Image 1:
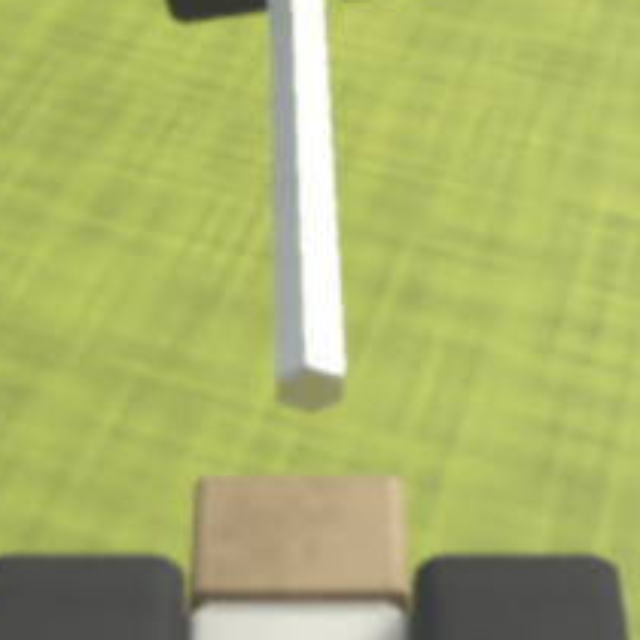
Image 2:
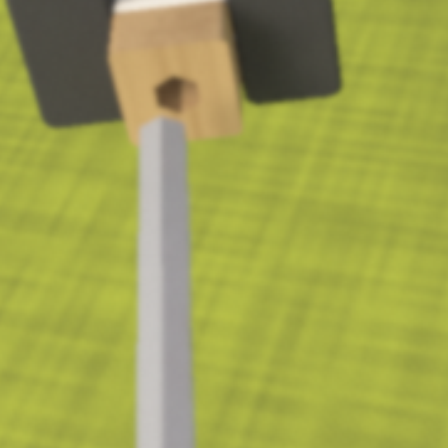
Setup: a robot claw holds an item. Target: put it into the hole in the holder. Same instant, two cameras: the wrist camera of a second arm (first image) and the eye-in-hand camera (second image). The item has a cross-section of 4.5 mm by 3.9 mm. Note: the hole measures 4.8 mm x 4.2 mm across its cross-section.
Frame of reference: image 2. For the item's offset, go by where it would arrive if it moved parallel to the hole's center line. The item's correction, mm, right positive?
1.1 mm
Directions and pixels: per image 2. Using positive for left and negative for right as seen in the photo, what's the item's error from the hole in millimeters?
+1.1 mm
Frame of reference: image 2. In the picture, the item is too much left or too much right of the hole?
Too much left
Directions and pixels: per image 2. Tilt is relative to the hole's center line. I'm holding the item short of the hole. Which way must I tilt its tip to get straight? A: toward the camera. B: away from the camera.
B
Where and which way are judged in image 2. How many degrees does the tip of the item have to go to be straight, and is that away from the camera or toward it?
3°, away from the camera
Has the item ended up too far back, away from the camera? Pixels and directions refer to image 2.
No
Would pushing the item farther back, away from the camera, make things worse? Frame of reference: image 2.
No
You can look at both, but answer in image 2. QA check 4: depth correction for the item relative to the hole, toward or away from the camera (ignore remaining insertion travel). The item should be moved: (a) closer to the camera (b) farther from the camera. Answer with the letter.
b
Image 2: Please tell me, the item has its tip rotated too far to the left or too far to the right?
Too far to the left.
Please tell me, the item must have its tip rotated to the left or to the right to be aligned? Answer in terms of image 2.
To the right.
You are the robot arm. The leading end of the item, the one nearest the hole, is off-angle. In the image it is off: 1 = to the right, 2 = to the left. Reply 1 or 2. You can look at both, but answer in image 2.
2
